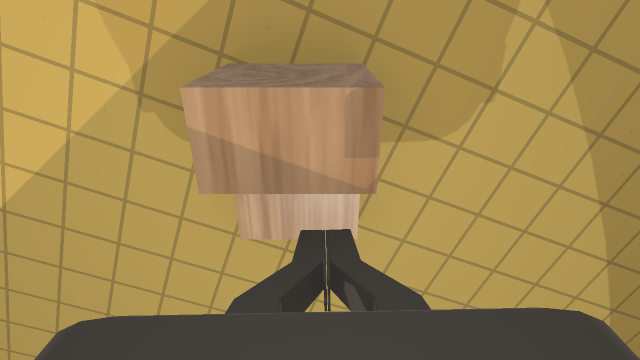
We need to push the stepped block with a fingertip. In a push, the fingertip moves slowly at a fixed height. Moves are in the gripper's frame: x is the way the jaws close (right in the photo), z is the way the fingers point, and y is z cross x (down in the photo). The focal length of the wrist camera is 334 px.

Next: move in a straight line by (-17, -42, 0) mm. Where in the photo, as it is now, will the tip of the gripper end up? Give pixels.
(270, 141)

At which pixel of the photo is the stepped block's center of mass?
(294, 142)

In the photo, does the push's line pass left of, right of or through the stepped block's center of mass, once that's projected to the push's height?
Through it

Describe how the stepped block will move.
It slides along with almost no turn.
